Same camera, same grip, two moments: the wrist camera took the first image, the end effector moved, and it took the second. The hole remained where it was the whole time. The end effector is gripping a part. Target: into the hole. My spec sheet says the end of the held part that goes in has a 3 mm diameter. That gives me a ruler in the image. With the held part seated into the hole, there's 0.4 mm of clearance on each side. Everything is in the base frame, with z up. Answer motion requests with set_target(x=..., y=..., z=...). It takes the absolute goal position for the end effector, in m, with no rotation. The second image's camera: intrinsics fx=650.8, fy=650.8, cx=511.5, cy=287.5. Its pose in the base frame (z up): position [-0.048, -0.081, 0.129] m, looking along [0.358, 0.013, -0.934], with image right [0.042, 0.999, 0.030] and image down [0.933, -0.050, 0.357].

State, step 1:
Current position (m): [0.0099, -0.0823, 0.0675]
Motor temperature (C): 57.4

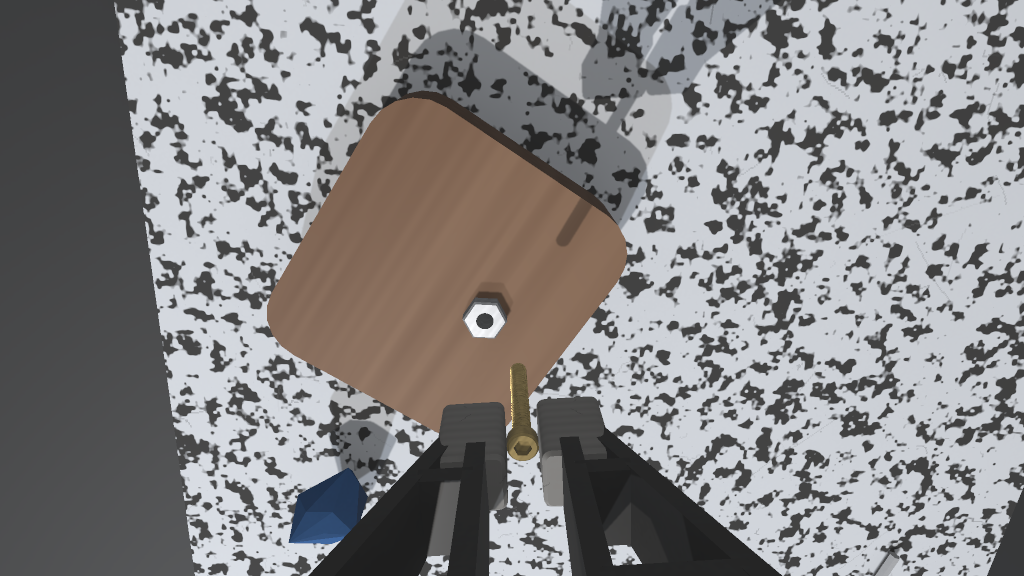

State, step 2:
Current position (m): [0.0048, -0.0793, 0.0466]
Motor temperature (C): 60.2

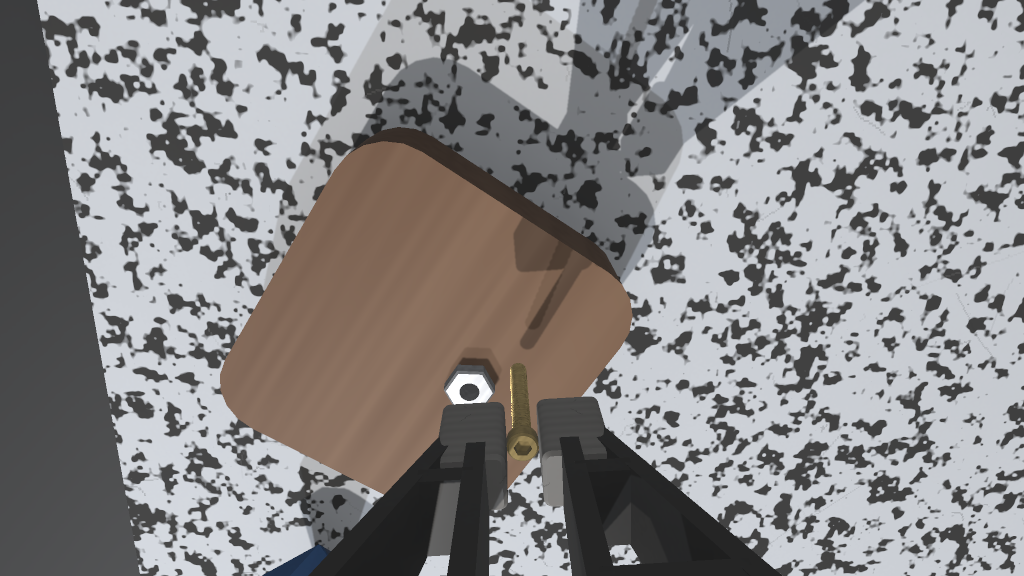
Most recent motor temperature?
60.2 C

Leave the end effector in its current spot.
set_target(x=0.0048, y=-0.0793, z=0.0466)

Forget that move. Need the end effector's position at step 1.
[0.0099, -0.0823, 0.0675]
